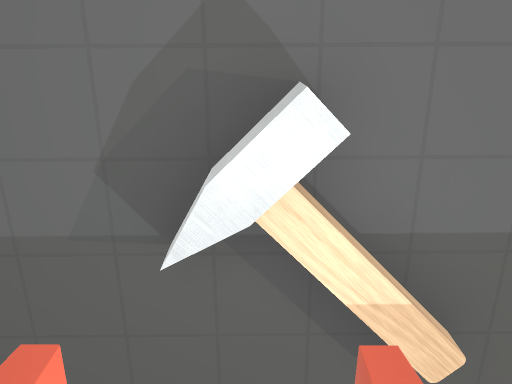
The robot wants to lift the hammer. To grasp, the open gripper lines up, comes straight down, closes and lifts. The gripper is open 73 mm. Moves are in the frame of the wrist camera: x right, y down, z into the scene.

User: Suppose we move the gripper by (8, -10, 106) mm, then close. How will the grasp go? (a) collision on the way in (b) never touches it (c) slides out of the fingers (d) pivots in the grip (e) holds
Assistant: a
